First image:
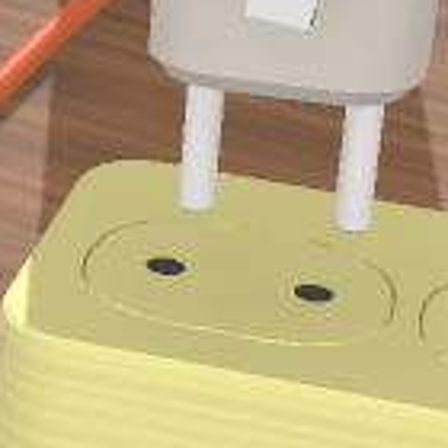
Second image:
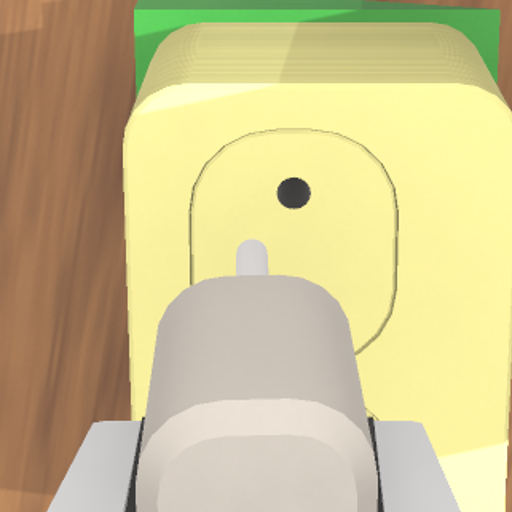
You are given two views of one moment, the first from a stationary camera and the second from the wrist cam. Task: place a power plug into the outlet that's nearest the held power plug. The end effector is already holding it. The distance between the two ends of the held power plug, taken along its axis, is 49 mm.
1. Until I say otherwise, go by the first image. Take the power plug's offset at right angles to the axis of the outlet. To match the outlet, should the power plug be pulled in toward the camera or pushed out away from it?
Pushed out
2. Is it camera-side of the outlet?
Yes.
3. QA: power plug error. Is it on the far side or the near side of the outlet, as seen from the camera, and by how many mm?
Near side, 6.3 mm
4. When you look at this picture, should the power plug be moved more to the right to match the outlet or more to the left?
left
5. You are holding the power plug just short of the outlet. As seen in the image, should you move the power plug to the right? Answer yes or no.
No
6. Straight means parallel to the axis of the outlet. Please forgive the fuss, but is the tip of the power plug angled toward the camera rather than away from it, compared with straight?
Yes
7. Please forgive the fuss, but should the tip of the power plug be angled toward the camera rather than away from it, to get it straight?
No
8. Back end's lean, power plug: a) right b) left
b
